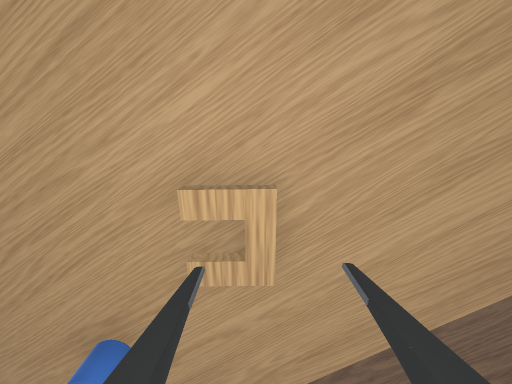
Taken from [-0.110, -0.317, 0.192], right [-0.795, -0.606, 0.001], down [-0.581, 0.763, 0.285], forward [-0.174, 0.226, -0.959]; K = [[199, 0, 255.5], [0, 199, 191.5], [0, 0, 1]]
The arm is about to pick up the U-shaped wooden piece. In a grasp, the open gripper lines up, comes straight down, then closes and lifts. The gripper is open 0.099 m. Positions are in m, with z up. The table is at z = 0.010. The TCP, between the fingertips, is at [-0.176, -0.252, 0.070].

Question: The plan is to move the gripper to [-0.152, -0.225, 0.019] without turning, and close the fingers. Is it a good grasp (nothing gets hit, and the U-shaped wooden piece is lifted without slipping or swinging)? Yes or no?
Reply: Yes

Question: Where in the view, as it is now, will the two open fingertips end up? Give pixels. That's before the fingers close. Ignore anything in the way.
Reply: [182, 239] and [283, 237]

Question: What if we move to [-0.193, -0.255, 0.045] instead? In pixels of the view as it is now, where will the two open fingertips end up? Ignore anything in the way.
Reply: [230, 256] and [346, 253]

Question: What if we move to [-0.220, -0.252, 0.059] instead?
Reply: [253, 287] and [375, 284]

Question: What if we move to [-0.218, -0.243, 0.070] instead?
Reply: [244, 303] and [374, 300]

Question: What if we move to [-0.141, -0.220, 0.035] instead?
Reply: [161, 246] and [272, 243]
